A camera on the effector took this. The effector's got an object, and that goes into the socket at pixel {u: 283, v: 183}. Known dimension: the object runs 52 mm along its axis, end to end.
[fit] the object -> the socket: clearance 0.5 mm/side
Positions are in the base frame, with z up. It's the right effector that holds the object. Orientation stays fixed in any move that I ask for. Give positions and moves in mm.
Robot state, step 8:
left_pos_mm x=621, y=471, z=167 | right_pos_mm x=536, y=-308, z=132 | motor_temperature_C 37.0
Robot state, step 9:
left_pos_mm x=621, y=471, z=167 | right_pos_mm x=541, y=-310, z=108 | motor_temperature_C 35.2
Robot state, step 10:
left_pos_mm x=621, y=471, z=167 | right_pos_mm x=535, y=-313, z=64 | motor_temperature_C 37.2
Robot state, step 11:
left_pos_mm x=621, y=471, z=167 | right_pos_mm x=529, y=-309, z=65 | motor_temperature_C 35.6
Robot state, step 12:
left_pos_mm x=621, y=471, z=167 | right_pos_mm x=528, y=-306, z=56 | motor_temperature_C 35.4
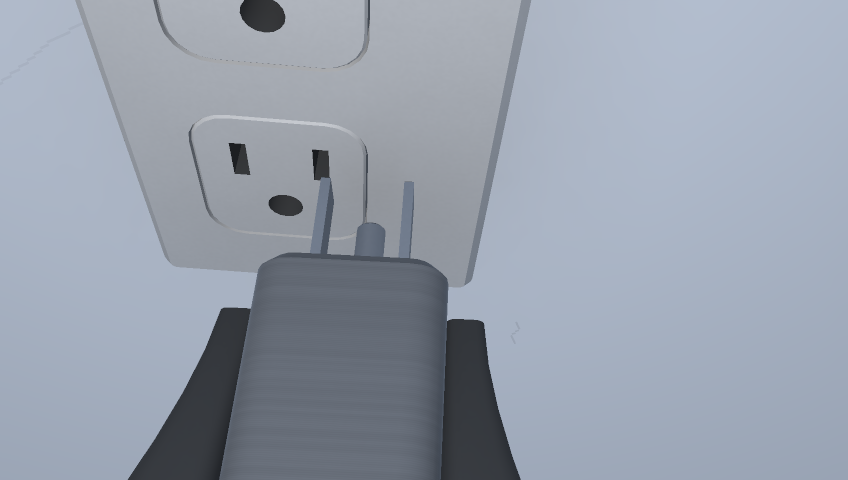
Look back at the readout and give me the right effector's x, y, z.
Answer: x=528, y=-306, z=56

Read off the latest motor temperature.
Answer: 35.4 C

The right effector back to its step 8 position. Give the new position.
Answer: x=536, y=-308, z=132
